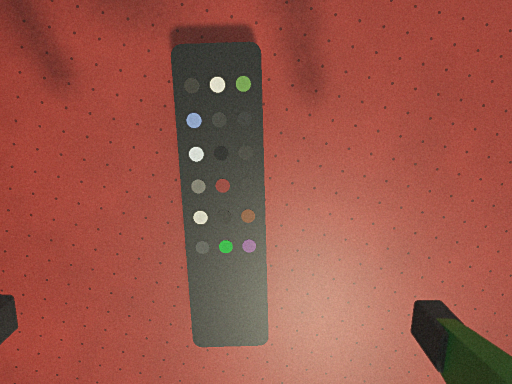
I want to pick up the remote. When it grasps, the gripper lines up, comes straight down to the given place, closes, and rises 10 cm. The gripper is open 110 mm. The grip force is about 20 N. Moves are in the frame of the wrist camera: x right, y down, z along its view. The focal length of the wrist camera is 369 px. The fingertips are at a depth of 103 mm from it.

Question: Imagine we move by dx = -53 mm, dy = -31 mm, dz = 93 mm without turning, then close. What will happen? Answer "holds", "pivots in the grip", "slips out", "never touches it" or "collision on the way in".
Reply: collision on the way in
